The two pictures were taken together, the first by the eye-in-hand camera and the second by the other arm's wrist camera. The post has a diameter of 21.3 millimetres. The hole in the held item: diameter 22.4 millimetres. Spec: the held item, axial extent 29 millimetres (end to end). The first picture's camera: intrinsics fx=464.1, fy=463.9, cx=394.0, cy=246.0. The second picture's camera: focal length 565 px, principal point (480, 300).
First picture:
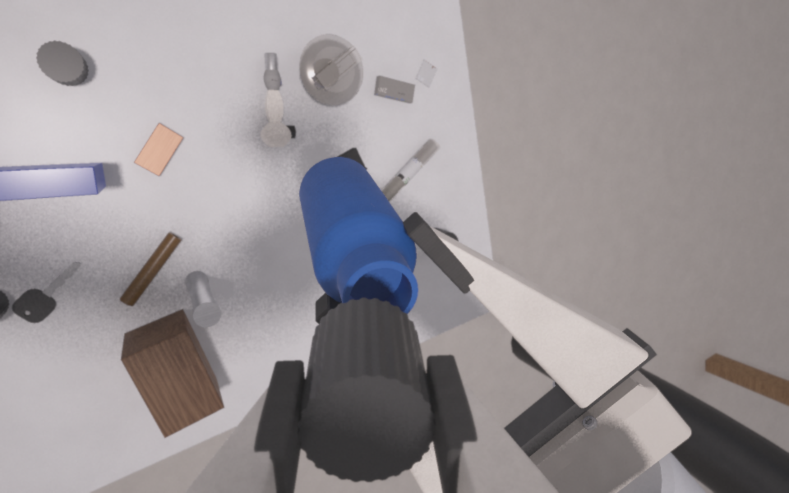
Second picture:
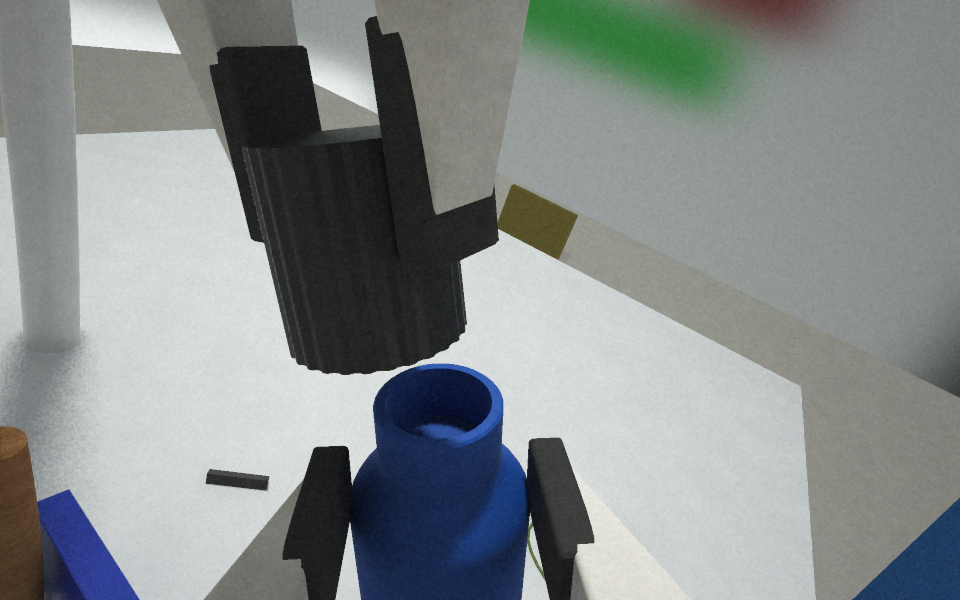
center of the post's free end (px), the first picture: (381, 296)
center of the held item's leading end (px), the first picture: (365, 344)
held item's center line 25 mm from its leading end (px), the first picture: (367, 416)
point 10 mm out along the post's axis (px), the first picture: (390, 316)
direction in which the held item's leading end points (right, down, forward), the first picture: [-0.07, -0.38, 0.92]
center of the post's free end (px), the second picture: (438, 400)
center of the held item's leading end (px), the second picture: (379, 331)
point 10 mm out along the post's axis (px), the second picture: (437, 350)
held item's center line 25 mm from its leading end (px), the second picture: (351, 164)
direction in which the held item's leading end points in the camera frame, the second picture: [0.09, 0.93, 0.36]
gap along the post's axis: 13.2 mm
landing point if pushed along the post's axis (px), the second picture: (385, 399)
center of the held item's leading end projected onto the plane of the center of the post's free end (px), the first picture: (356, 315)

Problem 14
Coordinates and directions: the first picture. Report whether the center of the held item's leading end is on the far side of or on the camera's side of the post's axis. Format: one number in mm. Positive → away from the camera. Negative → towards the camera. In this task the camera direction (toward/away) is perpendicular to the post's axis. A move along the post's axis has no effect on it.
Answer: +3.1

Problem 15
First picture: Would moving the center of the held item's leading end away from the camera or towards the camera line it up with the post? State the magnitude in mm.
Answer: towards, 3.1 mm

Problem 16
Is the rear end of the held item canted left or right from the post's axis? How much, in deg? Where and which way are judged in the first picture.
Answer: left, 8.9°

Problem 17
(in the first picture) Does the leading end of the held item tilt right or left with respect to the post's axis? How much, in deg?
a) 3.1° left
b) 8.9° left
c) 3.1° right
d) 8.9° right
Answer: d

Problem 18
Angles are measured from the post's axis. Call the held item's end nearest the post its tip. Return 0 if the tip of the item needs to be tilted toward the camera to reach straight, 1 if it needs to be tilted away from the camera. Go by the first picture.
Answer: 0

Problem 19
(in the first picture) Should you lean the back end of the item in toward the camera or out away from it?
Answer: away
